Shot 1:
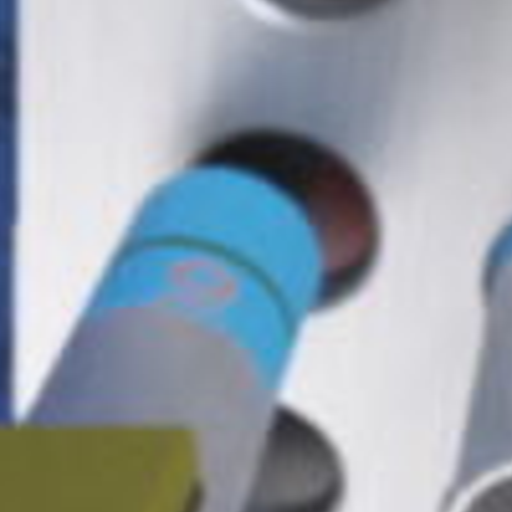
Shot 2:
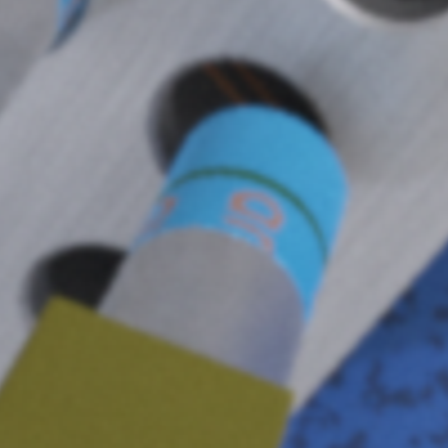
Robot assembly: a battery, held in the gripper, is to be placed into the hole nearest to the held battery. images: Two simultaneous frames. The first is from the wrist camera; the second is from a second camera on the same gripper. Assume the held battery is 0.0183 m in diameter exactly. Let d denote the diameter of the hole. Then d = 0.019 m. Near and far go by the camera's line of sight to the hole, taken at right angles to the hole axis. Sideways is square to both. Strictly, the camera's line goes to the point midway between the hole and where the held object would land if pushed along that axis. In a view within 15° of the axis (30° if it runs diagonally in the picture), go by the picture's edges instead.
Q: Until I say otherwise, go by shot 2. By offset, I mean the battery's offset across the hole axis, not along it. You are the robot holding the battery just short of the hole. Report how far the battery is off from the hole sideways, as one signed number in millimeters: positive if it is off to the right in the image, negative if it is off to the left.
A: +4 mm
